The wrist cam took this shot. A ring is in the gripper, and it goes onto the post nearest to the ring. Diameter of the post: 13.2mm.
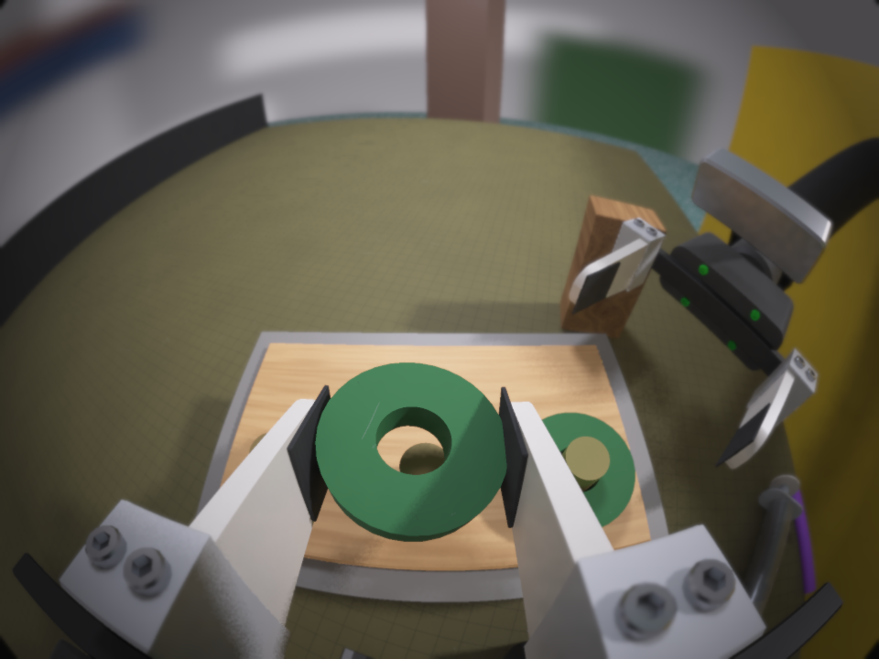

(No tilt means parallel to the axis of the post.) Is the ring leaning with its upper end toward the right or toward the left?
Its upper end is leaning toward the right.

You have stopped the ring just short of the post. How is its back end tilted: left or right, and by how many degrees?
Right, 9°

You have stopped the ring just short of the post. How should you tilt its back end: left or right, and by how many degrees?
Left, 9°

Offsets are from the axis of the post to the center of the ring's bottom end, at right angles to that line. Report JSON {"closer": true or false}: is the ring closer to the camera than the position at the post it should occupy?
{"closer": true}

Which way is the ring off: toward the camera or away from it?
Toward the camera, 1.8 mm.

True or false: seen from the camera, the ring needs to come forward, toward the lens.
False

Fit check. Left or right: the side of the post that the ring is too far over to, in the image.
Left

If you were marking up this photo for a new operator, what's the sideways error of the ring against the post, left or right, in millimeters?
Left, 3.1 mm
